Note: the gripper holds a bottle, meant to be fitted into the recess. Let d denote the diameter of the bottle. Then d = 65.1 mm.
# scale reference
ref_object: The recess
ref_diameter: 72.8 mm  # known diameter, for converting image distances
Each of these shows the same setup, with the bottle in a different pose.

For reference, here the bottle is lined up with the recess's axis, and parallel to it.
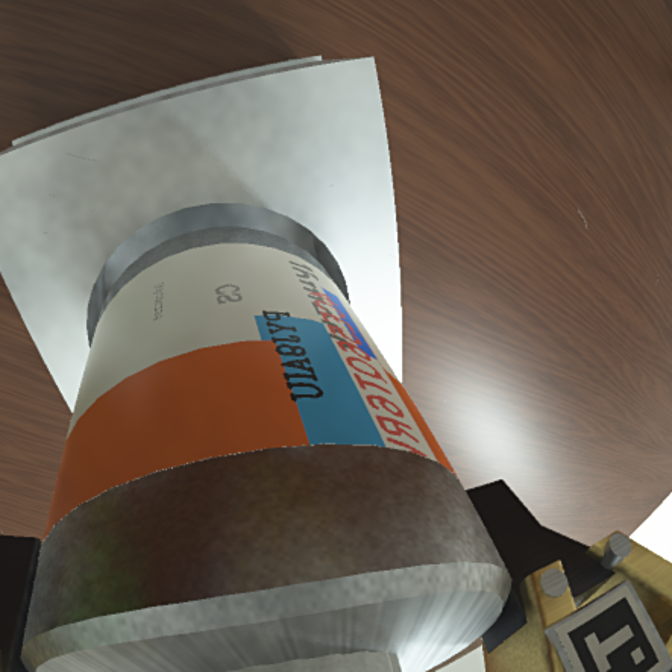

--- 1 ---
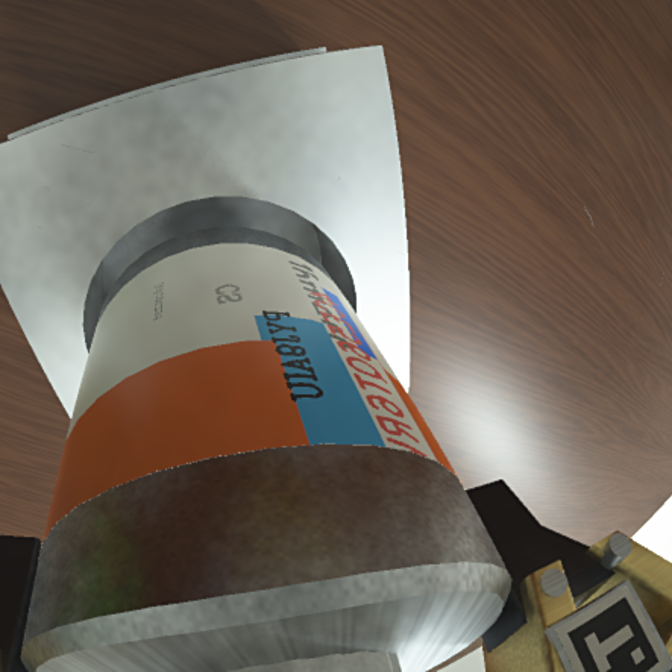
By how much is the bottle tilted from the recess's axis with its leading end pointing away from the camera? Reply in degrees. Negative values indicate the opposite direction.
0.0
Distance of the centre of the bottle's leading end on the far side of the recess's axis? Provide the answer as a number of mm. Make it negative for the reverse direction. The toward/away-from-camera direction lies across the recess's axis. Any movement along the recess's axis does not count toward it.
2.6
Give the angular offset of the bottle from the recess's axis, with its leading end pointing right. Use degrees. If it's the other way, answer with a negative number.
0.0

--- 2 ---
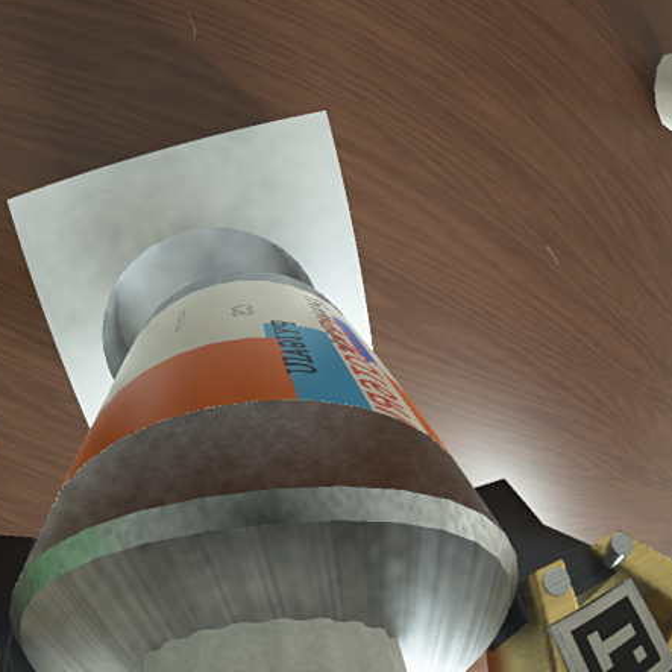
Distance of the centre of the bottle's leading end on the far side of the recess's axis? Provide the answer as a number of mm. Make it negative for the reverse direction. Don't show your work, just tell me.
5.4
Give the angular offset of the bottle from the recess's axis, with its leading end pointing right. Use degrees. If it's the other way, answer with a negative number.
4.6

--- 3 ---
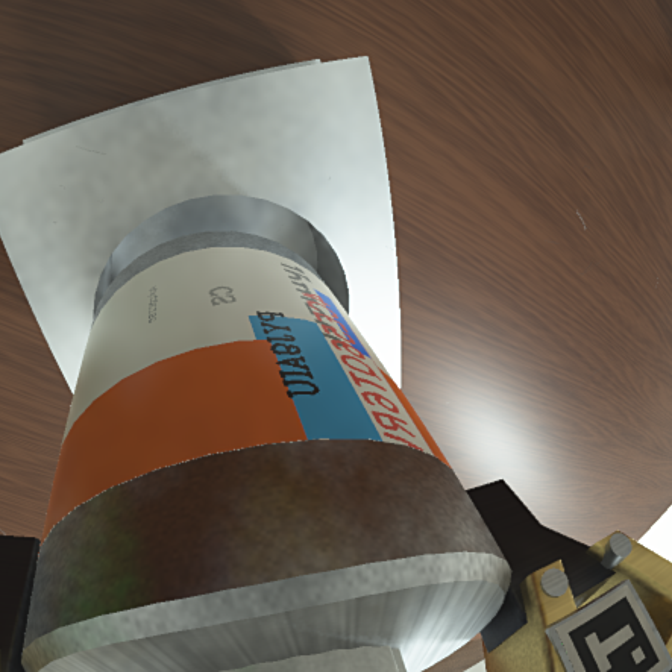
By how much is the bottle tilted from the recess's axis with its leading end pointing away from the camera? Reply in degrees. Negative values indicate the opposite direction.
-1.0
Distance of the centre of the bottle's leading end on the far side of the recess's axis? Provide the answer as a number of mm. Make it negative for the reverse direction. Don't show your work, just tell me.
1.6
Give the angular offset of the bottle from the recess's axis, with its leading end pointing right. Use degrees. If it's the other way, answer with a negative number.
-2.0

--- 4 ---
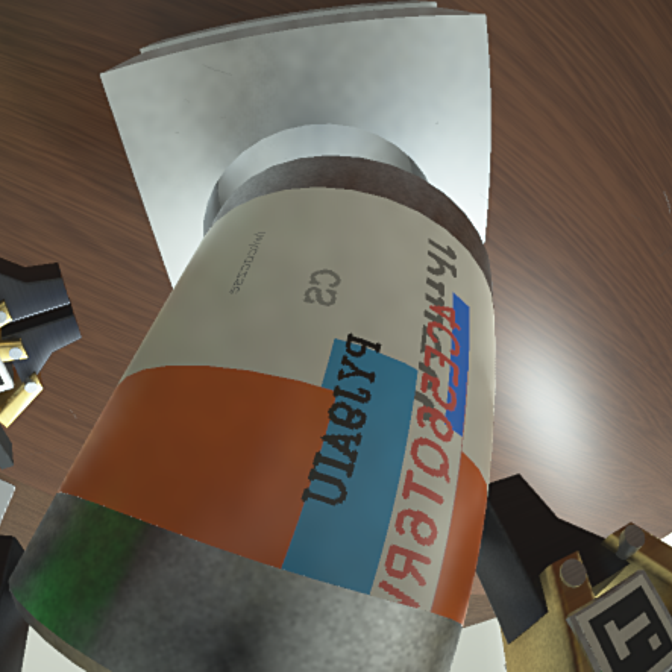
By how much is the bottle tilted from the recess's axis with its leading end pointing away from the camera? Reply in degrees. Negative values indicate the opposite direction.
-7.8
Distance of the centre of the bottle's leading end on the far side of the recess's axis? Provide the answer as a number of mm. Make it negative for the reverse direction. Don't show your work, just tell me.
-9.3
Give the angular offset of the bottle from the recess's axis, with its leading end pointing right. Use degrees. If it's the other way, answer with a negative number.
16.1

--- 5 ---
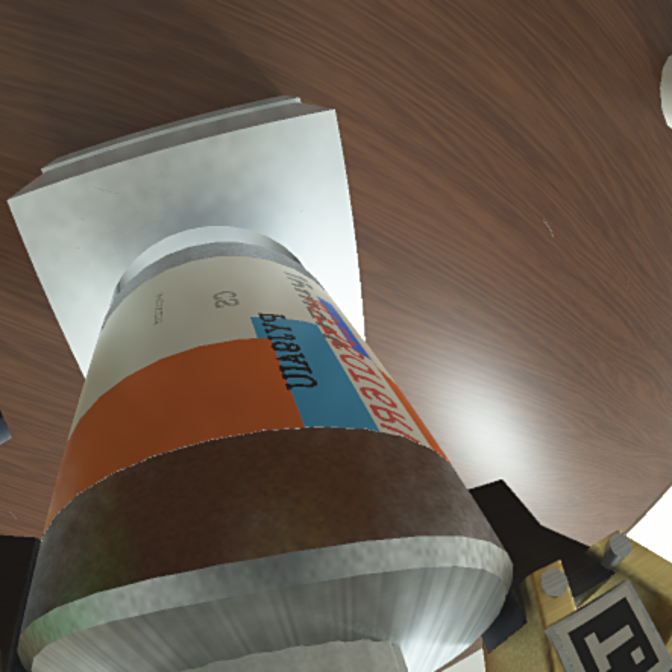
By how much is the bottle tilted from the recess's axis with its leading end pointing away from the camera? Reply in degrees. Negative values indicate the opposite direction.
3.4
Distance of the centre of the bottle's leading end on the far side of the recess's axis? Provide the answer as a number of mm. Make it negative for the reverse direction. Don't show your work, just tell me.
-10.2
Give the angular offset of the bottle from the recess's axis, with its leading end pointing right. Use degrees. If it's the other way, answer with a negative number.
-0.7

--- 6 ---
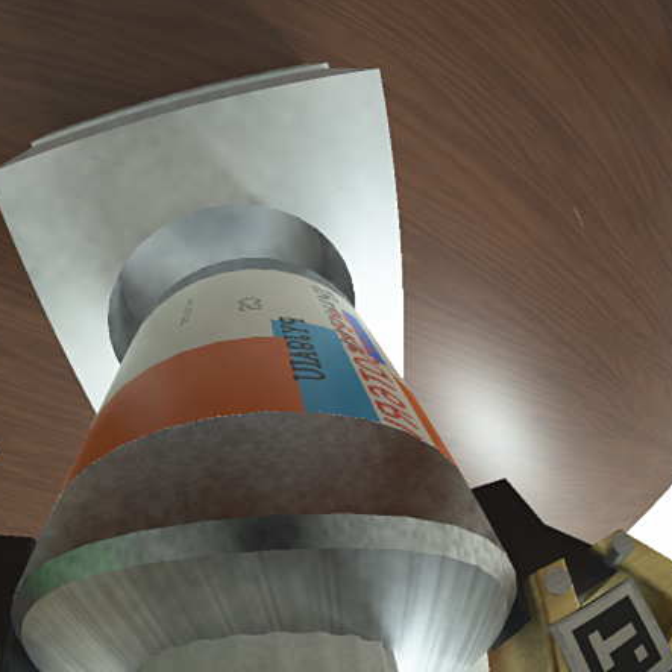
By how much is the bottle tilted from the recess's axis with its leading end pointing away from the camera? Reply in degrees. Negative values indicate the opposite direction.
10.2
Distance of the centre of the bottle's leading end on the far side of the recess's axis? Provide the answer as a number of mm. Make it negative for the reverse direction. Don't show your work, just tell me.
7.2
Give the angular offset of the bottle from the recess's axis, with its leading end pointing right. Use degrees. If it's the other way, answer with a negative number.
4.4
